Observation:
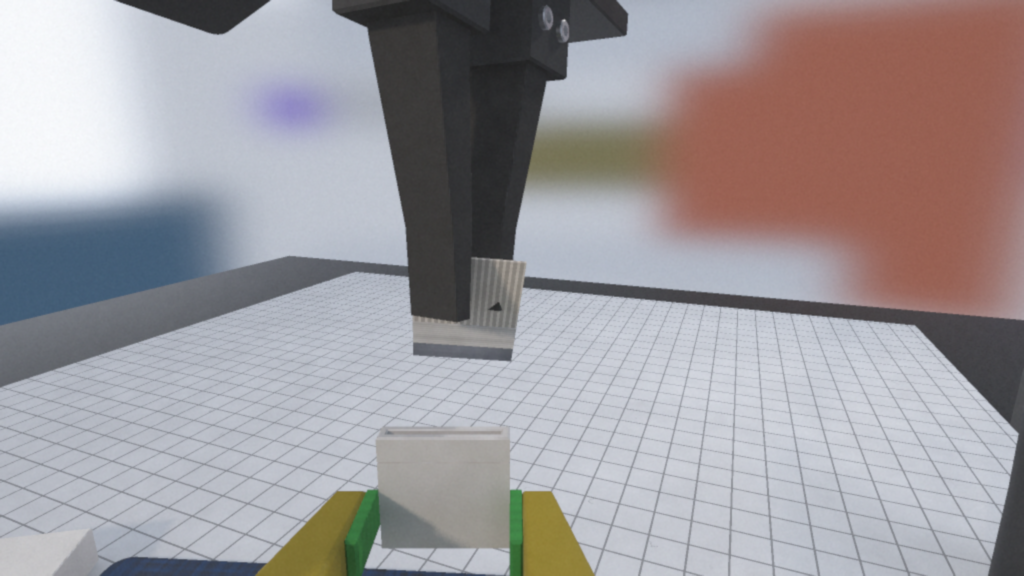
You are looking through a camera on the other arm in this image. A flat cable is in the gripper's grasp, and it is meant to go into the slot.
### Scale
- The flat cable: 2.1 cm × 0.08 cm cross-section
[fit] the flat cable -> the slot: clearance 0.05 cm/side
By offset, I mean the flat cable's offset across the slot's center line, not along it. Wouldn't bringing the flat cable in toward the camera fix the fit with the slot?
Yes

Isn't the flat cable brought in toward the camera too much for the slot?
No

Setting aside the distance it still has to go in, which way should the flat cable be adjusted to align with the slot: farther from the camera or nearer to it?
Nearer

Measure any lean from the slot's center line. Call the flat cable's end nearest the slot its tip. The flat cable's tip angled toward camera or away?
away

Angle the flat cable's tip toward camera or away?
toward

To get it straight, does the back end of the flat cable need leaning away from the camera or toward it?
Away from the camera

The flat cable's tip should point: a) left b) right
b

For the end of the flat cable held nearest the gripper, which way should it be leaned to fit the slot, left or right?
left

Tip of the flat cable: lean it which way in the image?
Right

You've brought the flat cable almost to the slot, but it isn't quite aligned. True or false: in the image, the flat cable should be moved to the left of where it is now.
True

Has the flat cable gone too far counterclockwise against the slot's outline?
Yes

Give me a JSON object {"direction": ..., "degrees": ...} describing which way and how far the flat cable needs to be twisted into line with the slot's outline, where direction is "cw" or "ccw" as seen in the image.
{"direction": "cw", "degrees": 2.3}

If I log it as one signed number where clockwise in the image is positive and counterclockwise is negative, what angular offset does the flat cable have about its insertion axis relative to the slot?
-2.3°
